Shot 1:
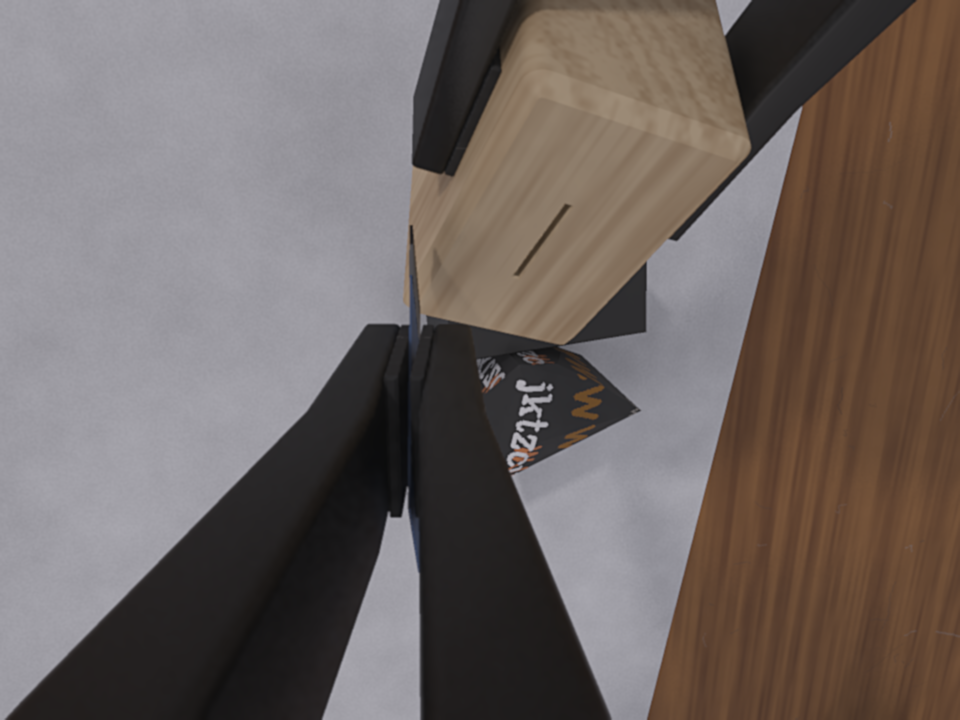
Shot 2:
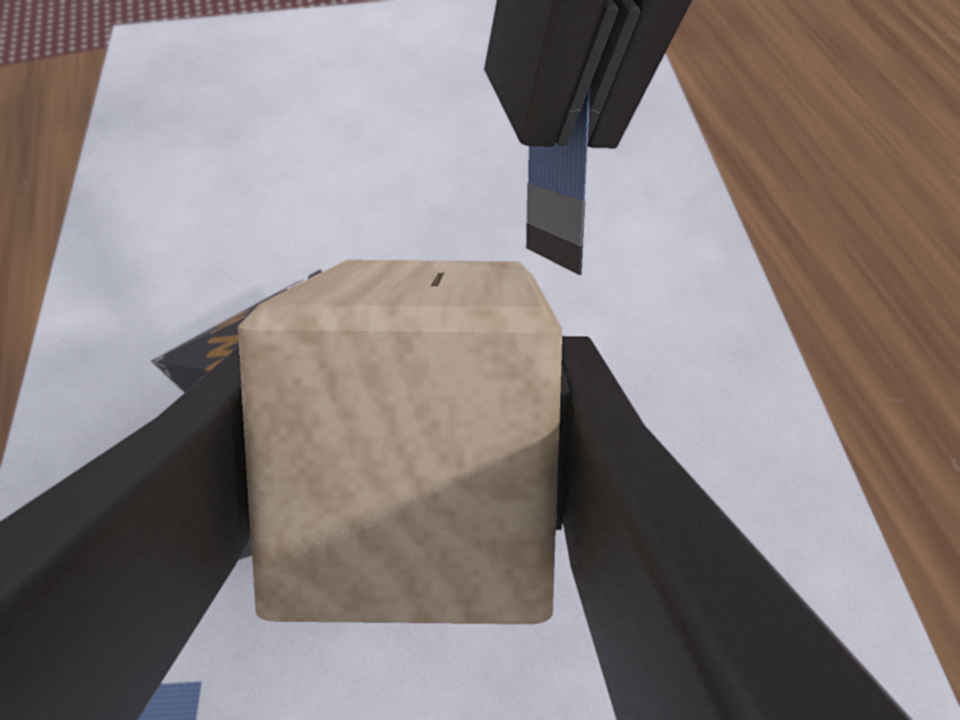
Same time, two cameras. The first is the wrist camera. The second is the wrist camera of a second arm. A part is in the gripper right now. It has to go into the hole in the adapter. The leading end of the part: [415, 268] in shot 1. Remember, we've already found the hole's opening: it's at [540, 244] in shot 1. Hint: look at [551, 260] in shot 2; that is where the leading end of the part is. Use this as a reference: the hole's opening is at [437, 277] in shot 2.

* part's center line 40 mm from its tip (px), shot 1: [414, 506]
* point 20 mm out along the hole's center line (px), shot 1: [545, 360]
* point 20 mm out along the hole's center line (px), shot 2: [436, 118]
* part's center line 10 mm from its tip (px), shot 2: [554, 191]
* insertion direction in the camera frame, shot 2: [-0.01, 0.98, 0.21]
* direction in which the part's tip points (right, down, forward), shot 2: [0.00, 0.94, 0.35]
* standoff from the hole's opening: 1 mm
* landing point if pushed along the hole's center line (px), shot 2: [551, 270]
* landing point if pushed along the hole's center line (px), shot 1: [415, 261]
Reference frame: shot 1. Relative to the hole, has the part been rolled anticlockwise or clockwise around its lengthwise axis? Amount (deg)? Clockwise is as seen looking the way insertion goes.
anticlockwise, 21.4 degrees
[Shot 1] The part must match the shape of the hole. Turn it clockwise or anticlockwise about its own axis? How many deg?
clockwise, 21.4 degrees
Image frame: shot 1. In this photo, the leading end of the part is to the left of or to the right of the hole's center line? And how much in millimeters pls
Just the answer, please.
left, 19 mm
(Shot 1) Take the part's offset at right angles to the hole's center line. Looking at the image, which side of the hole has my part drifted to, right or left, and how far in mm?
Left, 19 mm
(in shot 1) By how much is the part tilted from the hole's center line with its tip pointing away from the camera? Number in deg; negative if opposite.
7.7
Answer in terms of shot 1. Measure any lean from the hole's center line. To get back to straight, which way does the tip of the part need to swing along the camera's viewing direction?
Toward the camera
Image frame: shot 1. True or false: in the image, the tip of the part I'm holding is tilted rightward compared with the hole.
False
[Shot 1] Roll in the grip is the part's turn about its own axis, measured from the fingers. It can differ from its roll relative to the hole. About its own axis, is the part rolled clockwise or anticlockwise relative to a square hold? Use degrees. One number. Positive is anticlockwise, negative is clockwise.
0.2
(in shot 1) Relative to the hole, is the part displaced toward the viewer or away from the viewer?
Away from the viewer
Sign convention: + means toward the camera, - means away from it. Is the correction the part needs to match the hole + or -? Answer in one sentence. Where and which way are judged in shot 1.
The correction is +.
